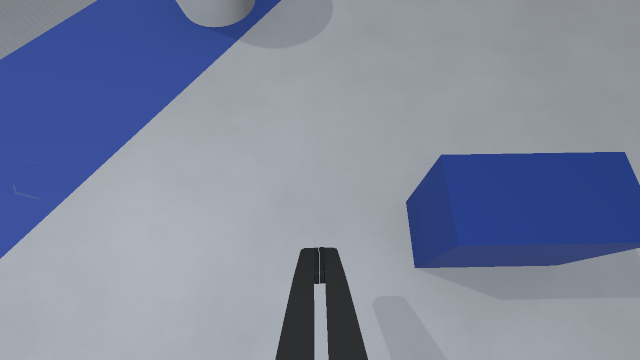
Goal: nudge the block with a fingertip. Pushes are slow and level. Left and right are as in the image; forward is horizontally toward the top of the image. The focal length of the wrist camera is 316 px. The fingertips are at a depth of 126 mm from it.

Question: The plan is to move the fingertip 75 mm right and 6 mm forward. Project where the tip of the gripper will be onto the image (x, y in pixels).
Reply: [503, 236]

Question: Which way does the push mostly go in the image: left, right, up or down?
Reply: right

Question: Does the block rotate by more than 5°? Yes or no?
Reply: Yes
